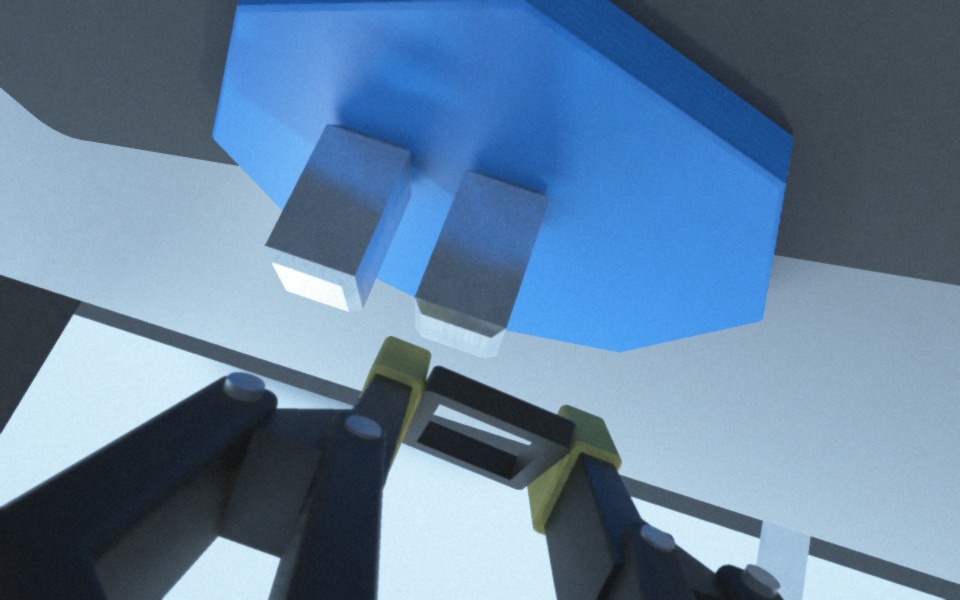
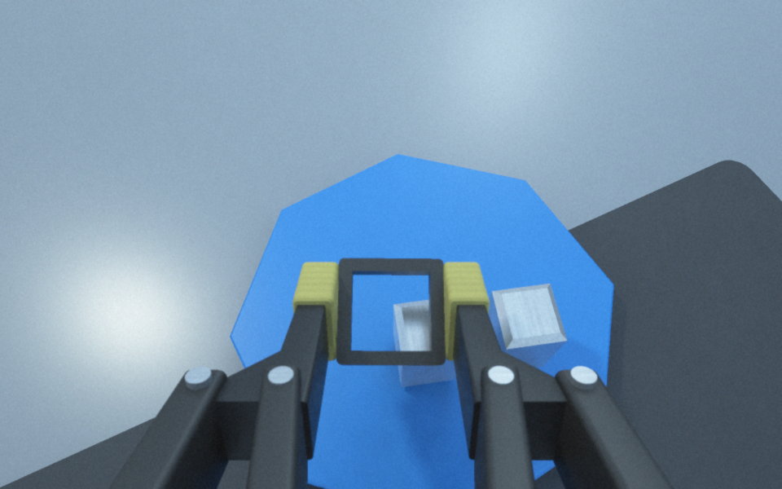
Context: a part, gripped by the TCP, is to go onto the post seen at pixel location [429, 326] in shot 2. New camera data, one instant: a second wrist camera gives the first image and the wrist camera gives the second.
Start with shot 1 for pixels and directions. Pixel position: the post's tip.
(454, 337)
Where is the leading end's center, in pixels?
(485, 420)
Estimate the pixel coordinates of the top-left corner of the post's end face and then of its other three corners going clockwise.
(421, 314), (491, 338), (484, 358), (421, 336)
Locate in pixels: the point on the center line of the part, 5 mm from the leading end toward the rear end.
(477, 444)
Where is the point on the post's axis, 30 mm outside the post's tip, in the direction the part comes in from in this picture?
(397, 493)
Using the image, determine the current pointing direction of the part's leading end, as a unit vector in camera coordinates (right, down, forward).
[0.29, -0.77, 0.56]
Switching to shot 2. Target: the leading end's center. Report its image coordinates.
(390, 312)
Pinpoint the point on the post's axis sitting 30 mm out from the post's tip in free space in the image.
(436, 283)
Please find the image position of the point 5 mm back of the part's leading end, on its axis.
(391, 310)
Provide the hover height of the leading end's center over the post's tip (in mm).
13 mm
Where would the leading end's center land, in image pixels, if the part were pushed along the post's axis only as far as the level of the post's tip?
(390, 329)
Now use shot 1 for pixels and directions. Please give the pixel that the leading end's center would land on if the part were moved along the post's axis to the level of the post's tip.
(506, 356)
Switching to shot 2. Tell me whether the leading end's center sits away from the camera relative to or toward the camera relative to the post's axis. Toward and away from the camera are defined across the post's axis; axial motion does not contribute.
Toward
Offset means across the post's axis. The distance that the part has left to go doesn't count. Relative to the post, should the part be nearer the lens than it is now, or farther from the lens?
Farther
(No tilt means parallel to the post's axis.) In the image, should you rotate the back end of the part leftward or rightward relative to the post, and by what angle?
Leftward, 3°
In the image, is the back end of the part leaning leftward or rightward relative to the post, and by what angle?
Rightward, 3°
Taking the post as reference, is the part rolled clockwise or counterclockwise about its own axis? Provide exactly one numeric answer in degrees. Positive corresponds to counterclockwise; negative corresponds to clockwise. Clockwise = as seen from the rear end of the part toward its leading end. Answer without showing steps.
-8
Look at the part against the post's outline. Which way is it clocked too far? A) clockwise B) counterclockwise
A
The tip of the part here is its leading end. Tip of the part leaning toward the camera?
No
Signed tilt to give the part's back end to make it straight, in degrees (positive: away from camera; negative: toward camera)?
+13°
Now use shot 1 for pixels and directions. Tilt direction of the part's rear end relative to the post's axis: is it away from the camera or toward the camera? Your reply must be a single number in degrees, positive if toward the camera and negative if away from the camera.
13
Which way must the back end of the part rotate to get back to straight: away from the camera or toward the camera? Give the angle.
Away from the camera, 13°
